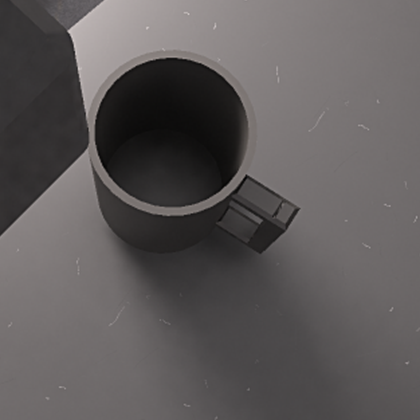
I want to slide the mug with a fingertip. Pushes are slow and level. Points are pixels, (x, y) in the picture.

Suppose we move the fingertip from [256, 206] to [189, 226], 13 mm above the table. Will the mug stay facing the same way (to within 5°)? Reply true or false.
false
